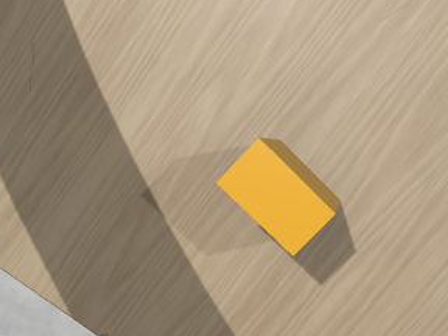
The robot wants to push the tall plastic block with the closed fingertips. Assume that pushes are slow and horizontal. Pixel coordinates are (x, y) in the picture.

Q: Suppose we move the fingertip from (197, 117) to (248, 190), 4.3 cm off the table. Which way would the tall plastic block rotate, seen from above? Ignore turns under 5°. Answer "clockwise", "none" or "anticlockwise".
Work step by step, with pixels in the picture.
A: In the picture, it goes mostly down.
The center of mass is at (286, 192).
The push's line passes left of the center of mass.
Pushing down, left of the center of mass, turns it counterclockwise.
Answer: anticlockwise
